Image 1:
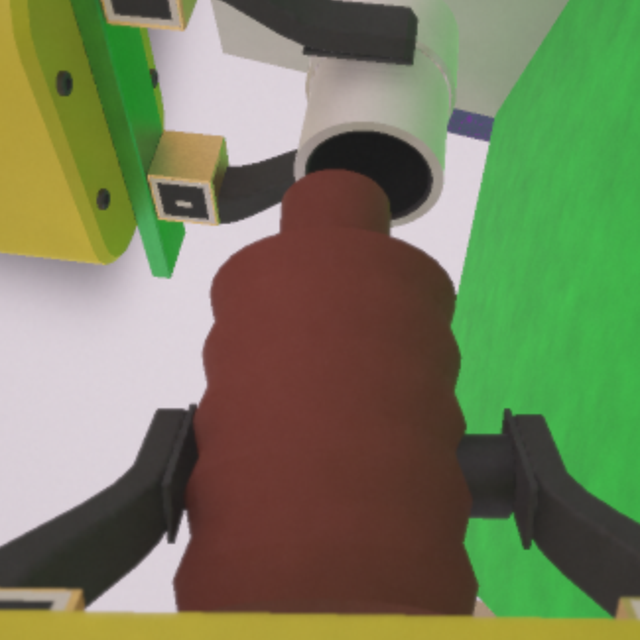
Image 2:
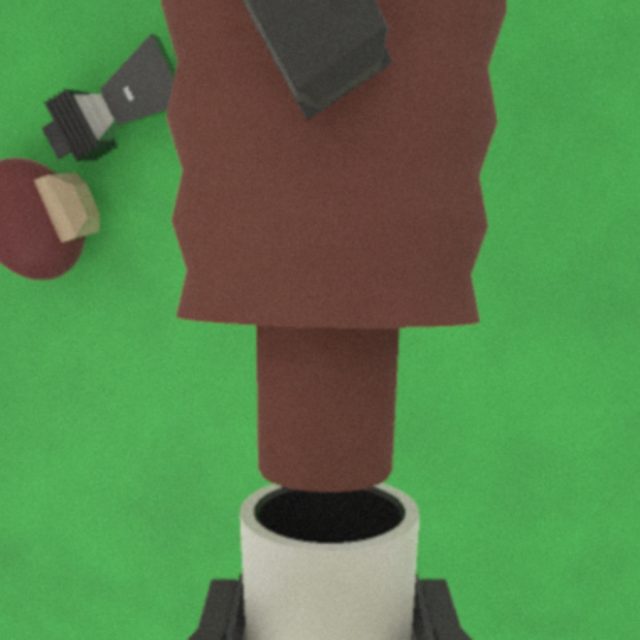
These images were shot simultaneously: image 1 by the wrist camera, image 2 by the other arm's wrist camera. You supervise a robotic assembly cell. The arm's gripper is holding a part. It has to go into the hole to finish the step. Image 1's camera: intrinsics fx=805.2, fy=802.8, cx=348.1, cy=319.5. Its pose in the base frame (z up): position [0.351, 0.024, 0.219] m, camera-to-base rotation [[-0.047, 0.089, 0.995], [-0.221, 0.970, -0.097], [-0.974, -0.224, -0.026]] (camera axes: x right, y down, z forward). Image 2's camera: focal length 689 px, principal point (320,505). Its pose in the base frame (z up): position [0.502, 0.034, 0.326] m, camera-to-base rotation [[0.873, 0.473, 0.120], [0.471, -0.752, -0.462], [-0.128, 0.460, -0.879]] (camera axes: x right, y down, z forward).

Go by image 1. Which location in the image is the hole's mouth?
(368,179)
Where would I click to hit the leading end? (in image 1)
(335,205)
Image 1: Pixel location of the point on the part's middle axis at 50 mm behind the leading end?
(330,424)
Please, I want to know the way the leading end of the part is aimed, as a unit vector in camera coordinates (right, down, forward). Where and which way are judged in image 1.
[0.01, -0.84, 0.55]
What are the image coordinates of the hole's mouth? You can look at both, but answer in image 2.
(329,508)
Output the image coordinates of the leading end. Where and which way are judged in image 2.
(324,472)
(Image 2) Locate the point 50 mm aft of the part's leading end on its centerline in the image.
(331,138)
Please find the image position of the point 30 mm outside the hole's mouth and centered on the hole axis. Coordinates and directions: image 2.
(330,341)
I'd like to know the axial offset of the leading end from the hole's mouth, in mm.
9.3 mm
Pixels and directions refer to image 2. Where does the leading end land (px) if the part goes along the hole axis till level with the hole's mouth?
(324,523)
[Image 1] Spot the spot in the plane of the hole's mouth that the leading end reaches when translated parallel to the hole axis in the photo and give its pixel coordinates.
(341,173)
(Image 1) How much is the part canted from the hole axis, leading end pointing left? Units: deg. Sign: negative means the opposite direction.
6
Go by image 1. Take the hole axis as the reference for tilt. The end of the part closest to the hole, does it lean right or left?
It leans left.
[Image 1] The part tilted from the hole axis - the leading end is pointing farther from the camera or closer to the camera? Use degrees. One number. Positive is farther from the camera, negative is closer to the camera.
0
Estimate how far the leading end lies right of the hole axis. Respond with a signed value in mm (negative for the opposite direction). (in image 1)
-5.9
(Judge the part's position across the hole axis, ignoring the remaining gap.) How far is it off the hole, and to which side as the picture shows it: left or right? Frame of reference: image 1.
5.9 mm to the left
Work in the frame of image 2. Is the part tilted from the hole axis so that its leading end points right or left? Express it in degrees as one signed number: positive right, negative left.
-1
